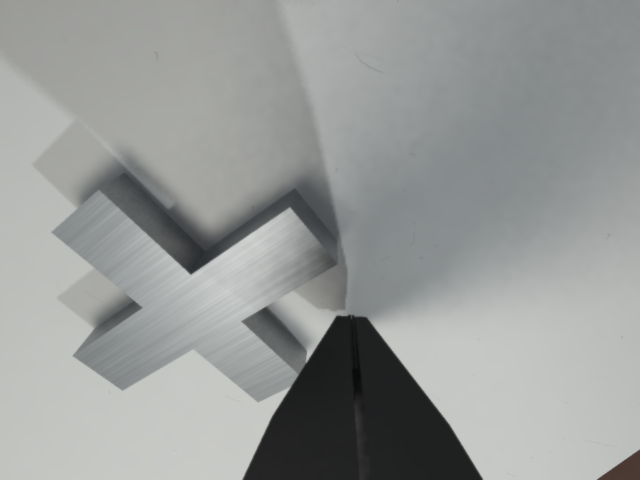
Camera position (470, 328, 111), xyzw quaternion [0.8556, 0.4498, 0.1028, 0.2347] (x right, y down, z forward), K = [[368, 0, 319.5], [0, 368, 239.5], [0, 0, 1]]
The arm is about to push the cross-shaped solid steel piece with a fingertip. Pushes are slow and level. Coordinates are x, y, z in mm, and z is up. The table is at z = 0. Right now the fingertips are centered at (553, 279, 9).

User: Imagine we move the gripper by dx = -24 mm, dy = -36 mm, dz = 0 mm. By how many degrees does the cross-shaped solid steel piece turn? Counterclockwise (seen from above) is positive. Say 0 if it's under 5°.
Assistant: -18

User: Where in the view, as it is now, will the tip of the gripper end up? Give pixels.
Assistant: (233, 331)

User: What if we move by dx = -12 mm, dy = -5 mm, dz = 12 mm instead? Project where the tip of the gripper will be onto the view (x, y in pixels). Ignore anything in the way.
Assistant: (317, 340)

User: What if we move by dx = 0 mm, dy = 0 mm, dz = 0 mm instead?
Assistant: (349, 331)
